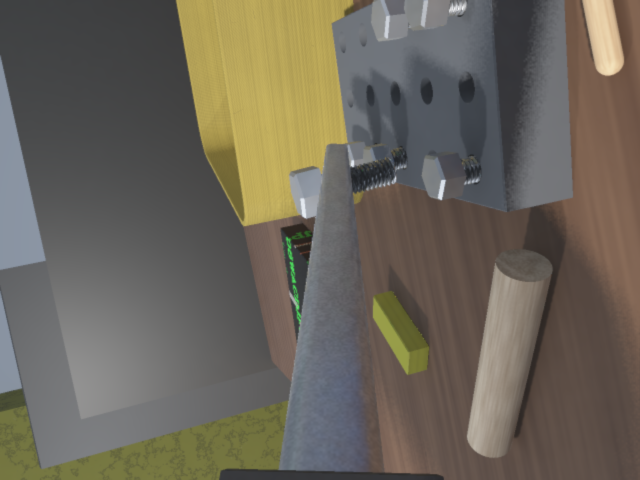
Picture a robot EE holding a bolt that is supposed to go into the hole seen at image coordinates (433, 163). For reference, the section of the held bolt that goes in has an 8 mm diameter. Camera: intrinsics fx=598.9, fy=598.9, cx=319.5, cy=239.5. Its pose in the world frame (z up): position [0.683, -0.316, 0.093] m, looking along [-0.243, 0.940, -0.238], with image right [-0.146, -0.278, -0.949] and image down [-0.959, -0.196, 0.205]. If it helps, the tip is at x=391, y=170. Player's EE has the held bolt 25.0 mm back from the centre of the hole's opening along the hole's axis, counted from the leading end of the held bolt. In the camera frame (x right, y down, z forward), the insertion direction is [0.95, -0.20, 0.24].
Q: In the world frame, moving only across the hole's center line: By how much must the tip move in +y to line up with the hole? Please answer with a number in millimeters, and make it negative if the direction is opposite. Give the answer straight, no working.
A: +24.4
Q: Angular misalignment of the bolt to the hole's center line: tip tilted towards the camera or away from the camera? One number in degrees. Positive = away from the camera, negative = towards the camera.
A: -3
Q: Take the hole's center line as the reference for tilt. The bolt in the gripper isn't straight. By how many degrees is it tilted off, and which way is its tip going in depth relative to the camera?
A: 3°, tip toward the camera
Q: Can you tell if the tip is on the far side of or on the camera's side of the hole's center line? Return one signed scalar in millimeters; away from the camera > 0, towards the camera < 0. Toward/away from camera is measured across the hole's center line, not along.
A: -24.8
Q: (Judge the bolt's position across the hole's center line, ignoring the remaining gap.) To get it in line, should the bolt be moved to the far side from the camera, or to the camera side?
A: To the far side from the camera, 24.8 mm.
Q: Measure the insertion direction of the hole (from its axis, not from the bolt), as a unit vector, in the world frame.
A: [0.00, 0.00, -1.00]
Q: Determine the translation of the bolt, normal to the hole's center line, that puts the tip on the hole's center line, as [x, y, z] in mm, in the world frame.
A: [-4.2, 24.4, 0.0]
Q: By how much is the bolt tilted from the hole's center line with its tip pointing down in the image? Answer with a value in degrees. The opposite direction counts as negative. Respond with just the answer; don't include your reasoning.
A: -4
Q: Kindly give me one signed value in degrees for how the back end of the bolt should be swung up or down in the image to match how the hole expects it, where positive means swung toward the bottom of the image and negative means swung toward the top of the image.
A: -4°
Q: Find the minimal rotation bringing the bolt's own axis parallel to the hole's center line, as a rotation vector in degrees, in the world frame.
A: [2, 4, 0]
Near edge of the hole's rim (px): x=439, y=161
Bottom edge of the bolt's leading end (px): x=394, y=183
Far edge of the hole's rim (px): x=428, y=164
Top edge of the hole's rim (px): x=431, y=149
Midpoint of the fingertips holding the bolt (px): x=336, y=174
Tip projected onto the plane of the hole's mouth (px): x=470, y=155
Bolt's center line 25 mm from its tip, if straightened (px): x=307, y=186
